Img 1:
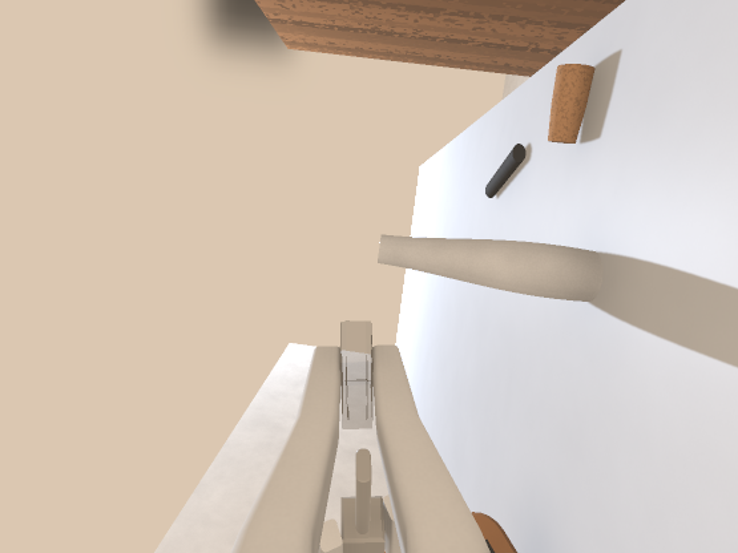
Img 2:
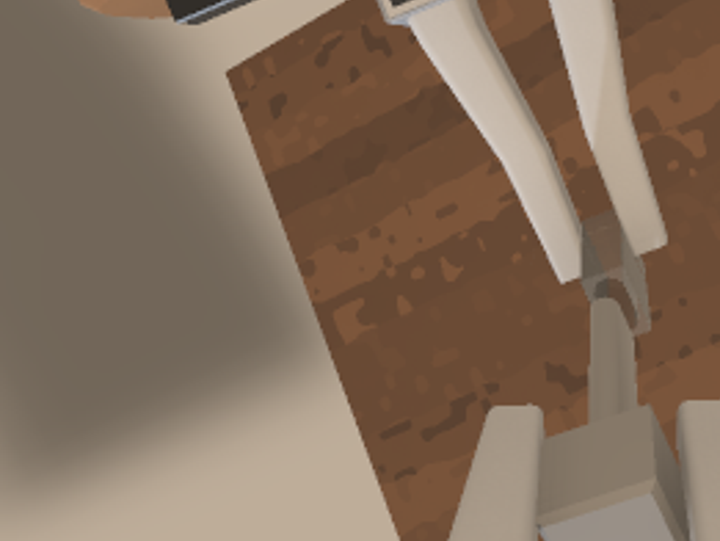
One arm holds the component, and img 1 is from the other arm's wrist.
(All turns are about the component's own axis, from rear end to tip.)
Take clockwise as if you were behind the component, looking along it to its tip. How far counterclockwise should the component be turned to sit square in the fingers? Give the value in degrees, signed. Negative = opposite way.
-20

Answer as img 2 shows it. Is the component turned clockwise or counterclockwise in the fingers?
counterclockwise

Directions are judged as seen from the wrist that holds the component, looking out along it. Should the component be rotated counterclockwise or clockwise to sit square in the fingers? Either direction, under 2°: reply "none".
clockwise

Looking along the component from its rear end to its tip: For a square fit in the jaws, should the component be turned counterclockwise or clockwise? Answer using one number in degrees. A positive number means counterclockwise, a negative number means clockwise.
-20
